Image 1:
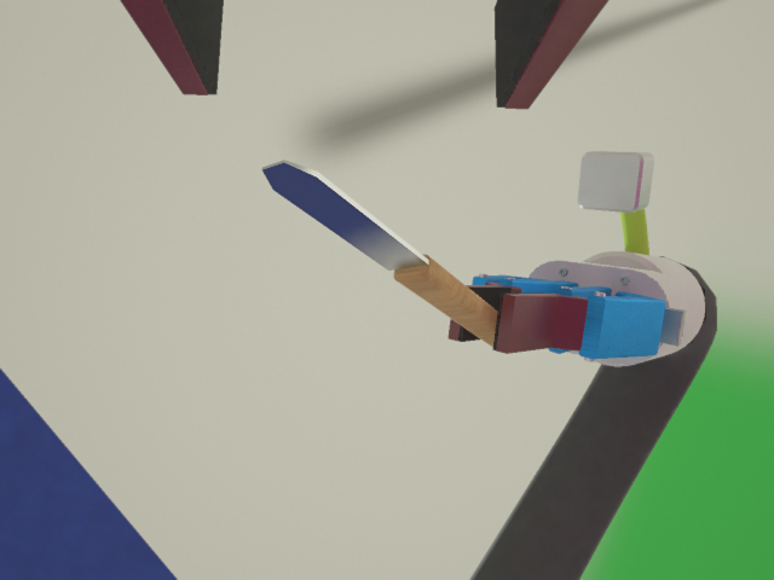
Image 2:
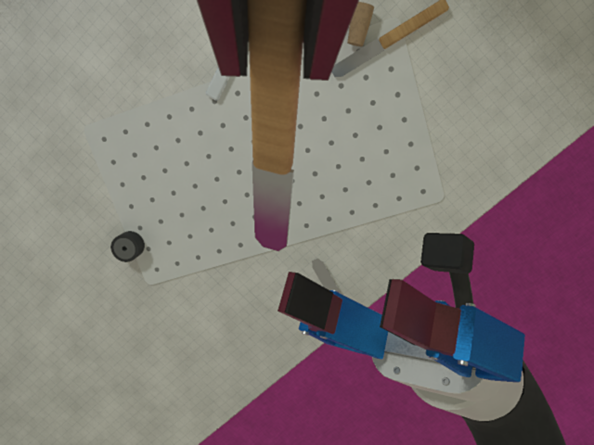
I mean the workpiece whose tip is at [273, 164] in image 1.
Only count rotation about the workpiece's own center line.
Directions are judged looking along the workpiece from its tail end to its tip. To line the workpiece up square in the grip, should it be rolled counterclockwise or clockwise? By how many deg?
counterclockwise, 16°
